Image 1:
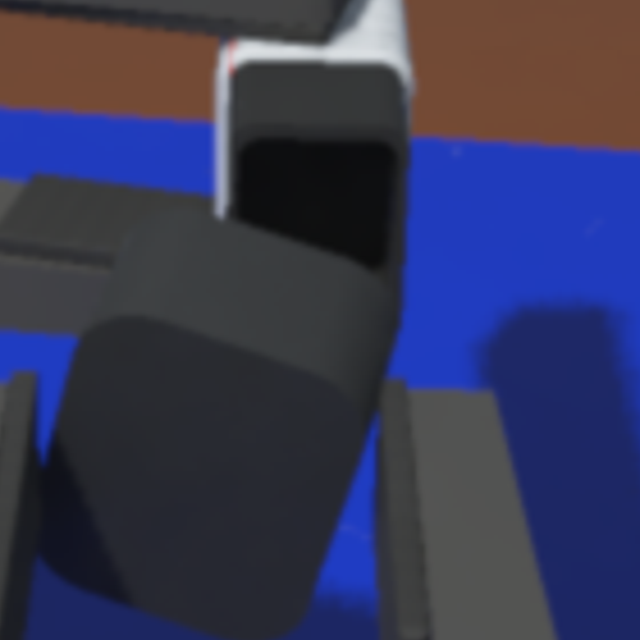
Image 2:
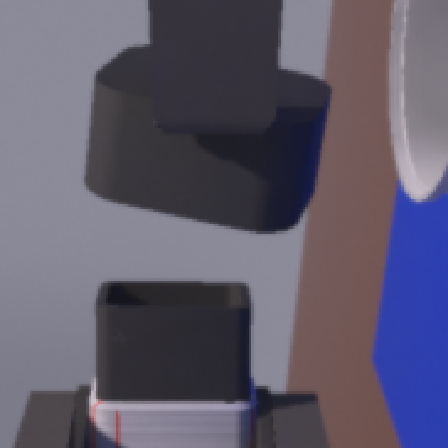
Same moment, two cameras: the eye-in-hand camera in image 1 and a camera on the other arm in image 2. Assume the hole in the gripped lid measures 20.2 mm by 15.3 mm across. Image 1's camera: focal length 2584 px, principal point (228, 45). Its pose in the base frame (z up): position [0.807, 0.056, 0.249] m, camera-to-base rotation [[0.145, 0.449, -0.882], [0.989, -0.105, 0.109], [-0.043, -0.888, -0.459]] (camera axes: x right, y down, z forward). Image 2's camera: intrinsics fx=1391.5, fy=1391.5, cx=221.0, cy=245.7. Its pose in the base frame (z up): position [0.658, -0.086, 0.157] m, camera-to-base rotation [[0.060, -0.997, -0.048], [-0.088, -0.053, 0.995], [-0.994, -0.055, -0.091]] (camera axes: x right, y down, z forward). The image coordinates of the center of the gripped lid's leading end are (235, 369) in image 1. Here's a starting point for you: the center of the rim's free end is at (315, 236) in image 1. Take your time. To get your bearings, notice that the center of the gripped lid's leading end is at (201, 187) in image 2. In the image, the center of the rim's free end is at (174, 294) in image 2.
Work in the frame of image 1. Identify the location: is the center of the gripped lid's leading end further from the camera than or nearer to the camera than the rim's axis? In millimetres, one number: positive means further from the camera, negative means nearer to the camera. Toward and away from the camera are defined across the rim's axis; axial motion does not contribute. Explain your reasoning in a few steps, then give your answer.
Image 1: leading end at (235, 369), rim at (315, 236)
Image 2: leading end at (201, 187), rim at (174, 294)
Let g be the gap along the axis, d the offset away from image 1's camera, and s the offset to the right in image 1
s ≈ -5.9 mm
In image 1 it looks 9.1 mm out along the axis: 0.47 g + 0.88 d + 0.03 s = 9.1
In image 2 it looks 12.3 mm out along the axis: 0.97 g + 0.24 s = 12.3
Solving: g = 14.1 mm, d = 3.0 mm
Answer: 3.0

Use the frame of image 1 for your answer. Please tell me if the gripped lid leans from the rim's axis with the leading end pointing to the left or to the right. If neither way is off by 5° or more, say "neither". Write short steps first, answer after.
Leading end at (235, 369)
10 mm back along its center line: (201, 458)
If it were straight, that would be at (234, 447)
The difference has a component of 32.6 px to the left
At about 14.92 px/mm, that's 32.6 / 14.92 = 2.2 mm
Its tail end leans asin(2.2 / 10) = 13° that way, so its leading end points to the right
Answer: right

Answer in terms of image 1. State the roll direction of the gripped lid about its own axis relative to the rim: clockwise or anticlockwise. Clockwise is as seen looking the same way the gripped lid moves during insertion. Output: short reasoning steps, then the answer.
Across its leading end, its midline runs from (101, 323) to (370, 415)
Matched to the rim, that would run from (98, 349) to (375, 389)
So it's rolled about 14° clockwise
Answer: clockwise

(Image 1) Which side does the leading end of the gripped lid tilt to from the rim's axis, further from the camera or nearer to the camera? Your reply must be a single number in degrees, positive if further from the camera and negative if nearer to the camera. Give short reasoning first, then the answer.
Leading end at (235, 369)
10 mm back along its center line: (201, 458)
If it were straight, that would be at (234, 447)
The difference has a component of 13.9 px further from the camera
At about 12.7 px/mm, that's 13.9 / 12.7 = 1.1 mm
Its tail end leans asin(1.1 / 10) = 6° that way, so its leading end points nearer to the camera
Answer: -6

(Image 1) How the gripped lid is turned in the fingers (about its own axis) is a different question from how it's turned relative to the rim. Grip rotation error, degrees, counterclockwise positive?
-13°

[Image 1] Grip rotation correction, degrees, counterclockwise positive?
+13°

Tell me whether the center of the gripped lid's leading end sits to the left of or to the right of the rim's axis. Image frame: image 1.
left

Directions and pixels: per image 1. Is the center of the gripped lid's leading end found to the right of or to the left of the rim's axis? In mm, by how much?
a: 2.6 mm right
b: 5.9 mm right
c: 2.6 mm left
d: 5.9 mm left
d

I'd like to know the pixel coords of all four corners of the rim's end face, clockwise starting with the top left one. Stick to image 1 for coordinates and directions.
(226, 123), (412, 126), (401, 345), (222, 342)

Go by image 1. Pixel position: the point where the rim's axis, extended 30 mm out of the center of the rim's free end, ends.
(324, 456)

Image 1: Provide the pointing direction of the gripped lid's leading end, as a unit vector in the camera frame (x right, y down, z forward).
[0.23, -0.49, 0.84]

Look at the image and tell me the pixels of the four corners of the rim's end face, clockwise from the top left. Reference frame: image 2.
(101, 280), (248, 281), (252, 308), (94, 307)

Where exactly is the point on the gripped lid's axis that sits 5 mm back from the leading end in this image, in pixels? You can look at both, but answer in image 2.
(207, 147)

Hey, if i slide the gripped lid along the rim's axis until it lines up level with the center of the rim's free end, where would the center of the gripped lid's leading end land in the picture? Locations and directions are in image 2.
(200, 306)

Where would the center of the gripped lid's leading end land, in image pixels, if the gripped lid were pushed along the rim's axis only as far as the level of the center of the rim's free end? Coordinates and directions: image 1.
(237, 272)
